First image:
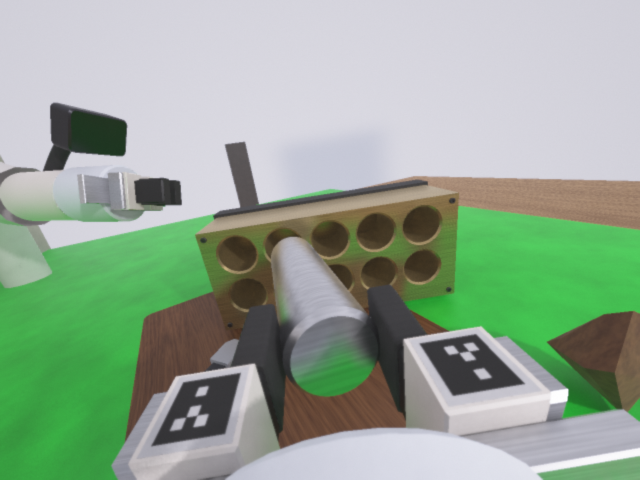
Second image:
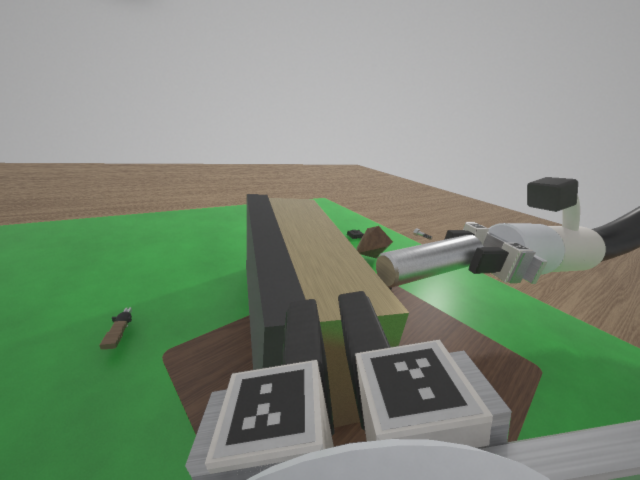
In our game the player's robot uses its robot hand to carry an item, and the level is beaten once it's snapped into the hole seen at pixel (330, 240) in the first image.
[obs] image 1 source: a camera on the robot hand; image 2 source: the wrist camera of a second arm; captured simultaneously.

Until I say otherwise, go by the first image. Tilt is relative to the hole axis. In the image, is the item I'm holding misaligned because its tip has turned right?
No
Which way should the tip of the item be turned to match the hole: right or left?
Right
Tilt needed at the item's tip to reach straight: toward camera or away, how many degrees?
Toward, 5°
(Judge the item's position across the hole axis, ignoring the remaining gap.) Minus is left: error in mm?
-29.8 mm
